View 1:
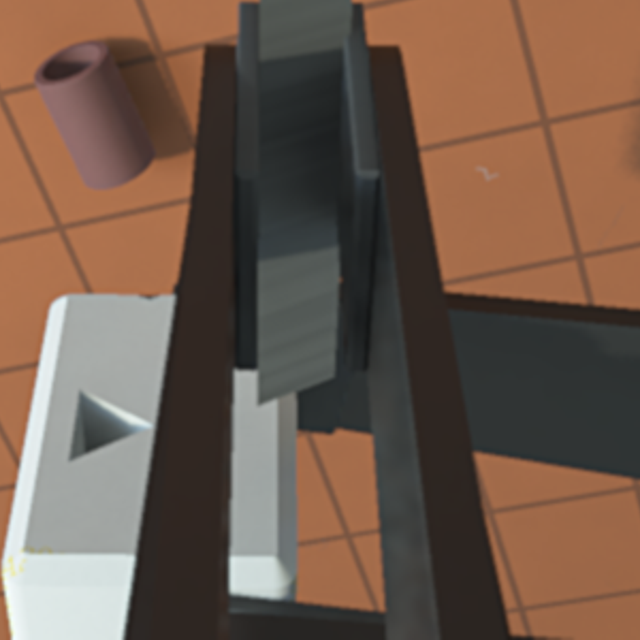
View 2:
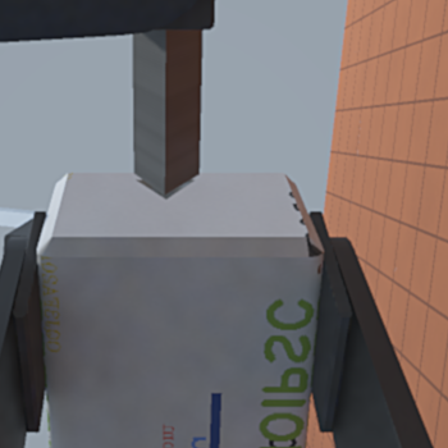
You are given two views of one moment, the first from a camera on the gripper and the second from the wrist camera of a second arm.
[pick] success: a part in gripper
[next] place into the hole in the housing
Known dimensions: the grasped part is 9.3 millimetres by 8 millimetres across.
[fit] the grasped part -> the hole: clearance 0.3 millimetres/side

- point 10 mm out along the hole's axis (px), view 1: [95, 362]
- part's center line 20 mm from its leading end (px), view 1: [287, 235]
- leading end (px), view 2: [166, 180]

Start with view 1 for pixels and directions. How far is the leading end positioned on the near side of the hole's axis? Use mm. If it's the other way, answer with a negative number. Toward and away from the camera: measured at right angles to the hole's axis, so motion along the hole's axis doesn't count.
1.9

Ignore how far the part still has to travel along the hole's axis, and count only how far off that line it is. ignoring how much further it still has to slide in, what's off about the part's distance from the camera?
it's too close
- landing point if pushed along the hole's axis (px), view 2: [165, 238]
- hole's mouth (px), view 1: [100, 425]

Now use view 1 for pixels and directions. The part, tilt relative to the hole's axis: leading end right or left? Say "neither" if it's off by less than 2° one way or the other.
neither

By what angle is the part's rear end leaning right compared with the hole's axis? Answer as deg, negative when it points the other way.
0
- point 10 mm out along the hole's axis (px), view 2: [166, 127]
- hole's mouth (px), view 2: [165, 186]
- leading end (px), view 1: [284, 374]

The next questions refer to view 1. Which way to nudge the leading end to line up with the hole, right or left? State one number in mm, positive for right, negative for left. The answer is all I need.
-20.4

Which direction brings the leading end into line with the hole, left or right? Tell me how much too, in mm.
20.4 mm left
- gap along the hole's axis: 8.8 mm
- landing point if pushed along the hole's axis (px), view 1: [283, 429]
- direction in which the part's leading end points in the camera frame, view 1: [-0.01, 0.84, 0.54]
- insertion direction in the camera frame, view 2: [0.00, 0.92, 0.40]

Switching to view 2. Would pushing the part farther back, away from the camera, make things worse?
No

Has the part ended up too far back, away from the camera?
No
